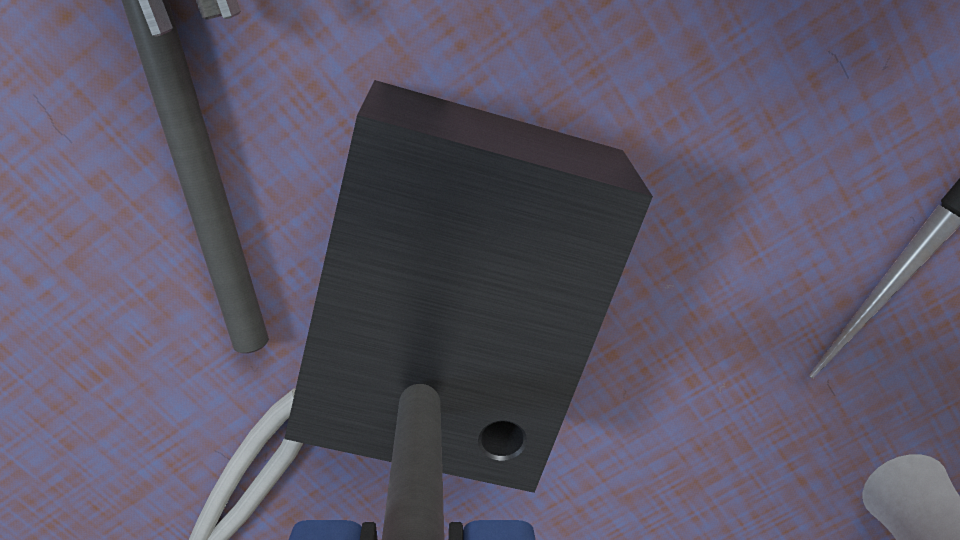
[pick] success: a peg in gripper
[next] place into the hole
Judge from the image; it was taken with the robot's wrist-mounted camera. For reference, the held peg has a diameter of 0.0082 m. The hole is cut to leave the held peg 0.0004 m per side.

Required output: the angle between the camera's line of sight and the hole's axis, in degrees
37.0 degrees
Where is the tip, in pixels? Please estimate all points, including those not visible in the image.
[419, 402]
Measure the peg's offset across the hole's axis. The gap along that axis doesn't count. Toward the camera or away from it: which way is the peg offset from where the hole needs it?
Toward
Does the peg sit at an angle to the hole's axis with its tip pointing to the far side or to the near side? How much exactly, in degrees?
far side, 15.3 degrees
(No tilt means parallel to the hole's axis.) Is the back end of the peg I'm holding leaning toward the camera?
Yes.
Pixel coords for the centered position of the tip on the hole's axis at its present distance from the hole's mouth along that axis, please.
[503, 448]
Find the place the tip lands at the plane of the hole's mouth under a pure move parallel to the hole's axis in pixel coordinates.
[420, 394]
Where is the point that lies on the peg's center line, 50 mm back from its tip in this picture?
[414, 521]
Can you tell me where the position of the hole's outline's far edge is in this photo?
[502, 457]
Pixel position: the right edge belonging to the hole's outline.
[523, 440]
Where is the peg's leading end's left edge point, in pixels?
[402, 402]
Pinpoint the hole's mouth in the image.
[502, 440]
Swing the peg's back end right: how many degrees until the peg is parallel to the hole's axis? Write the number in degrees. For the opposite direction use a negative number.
-2.1
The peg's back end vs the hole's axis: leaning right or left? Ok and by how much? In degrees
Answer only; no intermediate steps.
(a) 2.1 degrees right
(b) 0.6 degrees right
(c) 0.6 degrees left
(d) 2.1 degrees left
a
